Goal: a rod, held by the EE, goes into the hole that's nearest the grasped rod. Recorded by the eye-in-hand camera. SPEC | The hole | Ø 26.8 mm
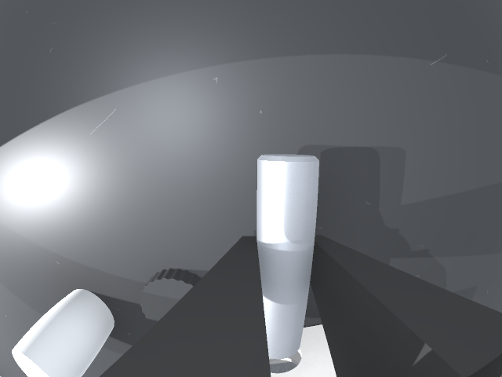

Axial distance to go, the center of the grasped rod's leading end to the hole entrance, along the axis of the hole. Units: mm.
11.6 mm
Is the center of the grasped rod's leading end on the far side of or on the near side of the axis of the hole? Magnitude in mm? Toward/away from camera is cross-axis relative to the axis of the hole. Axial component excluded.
0.6 mm to the near side
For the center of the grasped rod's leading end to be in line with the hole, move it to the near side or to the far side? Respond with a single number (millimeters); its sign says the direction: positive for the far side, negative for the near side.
0.6
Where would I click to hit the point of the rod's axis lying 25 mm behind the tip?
(280, 312)
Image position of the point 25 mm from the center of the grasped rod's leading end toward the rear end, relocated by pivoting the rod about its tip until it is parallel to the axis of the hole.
(275, 312)
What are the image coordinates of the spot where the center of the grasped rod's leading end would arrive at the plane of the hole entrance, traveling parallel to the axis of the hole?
(278, 356)
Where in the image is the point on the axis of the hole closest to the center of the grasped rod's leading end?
(277, 343)
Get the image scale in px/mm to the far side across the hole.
1.2
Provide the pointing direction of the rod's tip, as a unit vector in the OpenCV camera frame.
[0.00, 0.98, 0.18]
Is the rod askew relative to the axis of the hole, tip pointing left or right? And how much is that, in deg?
6.2 deg left
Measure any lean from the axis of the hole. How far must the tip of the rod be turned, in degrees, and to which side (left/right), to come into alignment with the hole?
6.2 degrees, right
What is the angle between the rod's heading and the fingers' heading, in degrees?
90.0
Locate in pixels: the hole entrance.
(278, 356)
